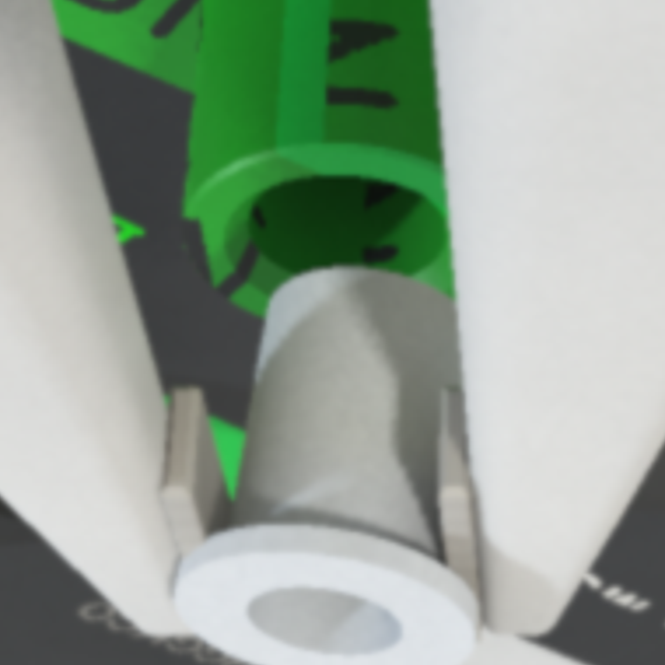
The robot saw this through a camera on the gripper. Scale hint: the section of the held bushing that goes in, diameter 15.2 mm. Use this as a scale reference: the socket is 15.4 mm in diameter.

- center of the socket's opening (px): [346, 248]
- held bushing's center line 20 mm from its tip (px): [332, 575]
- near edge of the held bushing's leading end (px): [376, 269]
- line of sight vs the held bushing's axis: 58°
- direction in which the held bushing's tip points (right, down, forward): [0.10, -0.90, 0.42]
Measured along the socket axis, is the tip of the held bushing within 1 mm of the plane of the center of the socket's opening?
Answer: no
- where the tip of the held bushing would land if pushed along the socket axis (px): [378, 192]
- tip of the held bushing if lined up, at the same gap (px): [340, 381]
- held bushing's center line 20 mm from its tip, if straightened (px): [362, 576]
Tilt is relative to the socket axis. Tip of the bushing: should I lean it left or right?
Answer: Left.
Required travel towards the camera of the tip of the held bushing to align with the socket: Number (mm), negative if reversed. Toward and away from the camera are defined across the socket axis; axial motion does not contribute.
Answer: -7.5
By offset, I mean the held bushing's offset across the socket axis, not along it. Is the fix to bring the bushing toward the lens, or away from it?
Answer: Away from the lens, 7.5 mm.
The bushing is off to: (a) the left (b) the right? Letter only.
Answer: b
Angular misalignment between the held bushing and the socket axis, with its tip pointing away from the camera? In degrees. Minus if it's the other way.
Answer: -1
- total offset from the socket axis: 7.8 mm
